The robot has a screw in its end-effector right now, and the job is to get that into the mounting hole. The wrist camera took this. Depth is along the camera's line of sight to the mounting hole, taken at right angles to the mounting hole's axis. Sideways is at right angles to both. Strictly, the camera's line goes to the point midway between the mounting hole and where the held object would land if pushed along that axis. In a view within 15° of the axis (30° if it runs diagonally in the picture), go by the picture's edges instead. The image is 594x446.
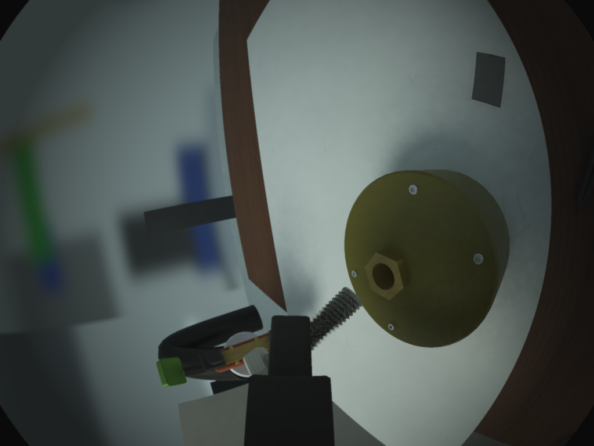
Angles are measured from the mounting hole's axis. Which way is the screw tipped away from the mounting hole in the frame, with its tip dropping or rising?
rising
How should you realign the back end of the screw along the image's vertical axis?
Tilt it up
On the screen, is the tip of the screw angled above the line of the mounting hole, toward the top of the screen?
Yes
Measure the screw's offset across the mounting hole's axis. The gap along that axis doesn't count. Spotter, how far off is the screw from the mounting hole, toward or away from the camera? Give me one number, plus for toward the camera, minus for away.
-2.4 mm
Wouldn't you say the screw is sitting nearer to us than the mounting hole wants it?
No
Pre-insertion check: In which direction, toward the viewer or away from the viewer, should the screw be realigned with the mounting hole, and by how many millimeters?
Toward the viewer, 2.4 mm
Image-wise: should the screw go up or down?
Up
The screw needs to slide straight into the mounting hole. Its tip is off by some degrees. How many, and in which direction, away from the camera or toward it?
23 degrees, toward the camera.
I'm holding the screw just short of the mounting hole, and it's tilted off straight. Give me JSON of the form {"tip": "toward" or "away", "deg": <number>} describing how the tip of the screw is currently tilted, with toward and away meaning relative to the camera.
{"tip": "toward", "deg": 23}
